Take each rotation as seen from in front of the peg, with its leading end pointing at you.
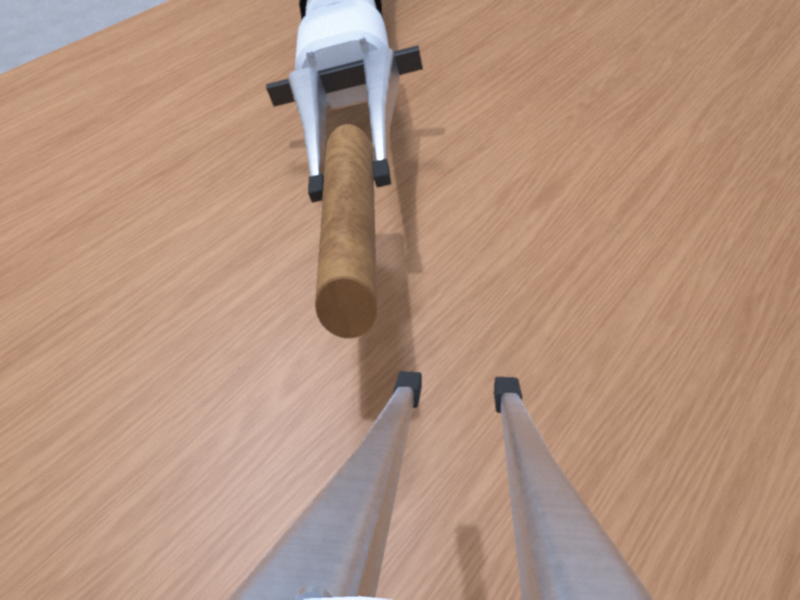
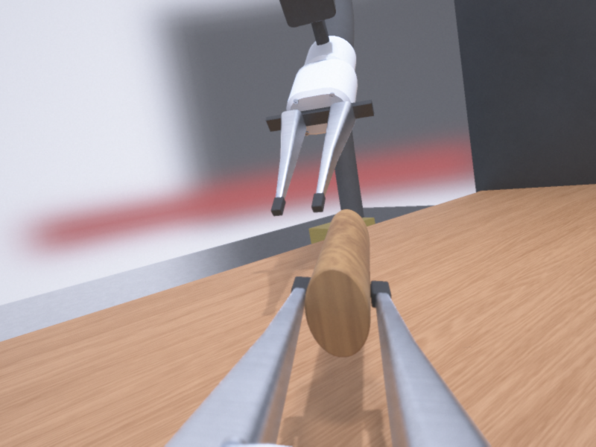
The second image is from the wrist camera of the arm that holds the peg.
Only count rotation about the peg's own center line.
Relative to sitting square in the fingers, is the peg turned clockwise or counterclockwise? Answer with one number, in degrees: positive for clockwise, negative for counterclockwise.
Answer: 11
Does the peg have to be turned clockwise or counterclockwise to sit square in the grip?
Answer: counterclockwise
